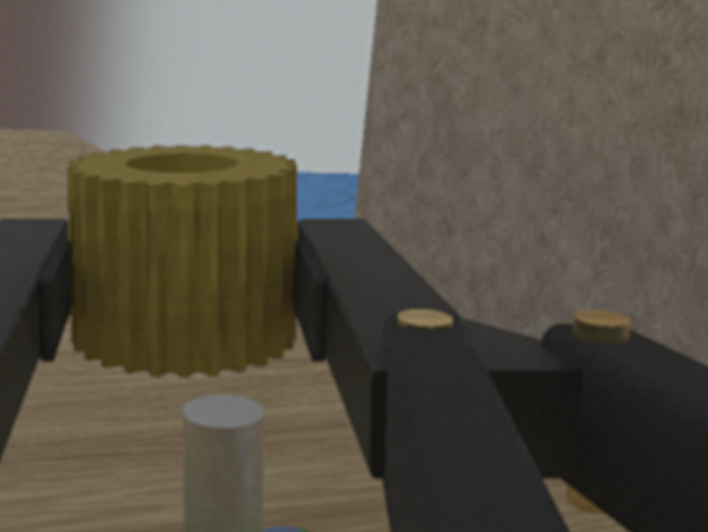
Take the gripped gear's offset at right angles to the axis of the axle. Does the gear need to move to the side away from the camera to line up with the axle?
Yes

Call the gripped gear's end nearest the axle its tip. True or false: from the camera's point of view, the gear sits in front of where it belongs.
True

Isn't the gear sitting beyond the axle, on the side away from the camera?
No

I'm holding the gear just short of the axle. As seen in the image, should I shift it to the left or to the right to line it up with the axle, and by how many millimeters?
To the right, 5.3 mm

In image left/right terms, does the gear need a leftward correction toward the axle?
No
